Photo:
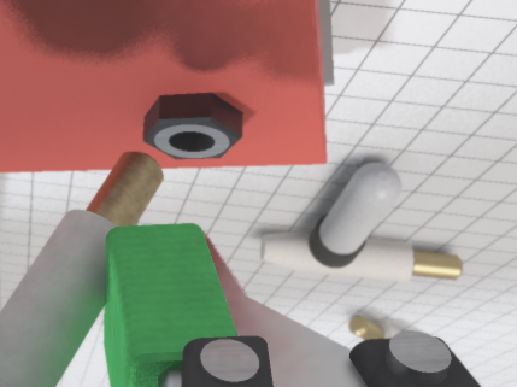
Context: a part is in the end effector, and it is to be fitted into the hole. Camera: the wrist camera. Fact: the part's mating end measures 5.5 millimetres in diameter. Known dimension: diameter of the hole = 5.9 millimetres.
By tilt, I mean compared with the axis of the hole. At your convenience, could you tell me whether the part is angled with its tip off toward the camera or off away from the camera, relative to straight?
Away
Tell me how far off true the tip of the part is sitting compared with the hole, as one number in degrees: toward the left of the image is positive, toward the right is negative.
-23°
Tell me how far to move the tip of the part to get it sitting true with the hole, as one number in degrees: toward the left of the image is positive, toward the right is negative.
23°
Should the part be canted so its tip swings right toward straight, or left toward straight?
Left
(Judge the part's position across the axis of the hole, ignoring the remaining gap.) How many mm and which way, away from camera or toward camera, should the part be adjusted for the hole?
12.1 mm away from the camera.
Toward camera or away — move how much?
12.1 mm away from the camera.
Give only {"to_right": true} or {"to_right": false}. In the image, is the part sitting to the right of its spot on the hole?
{"to_right": false}
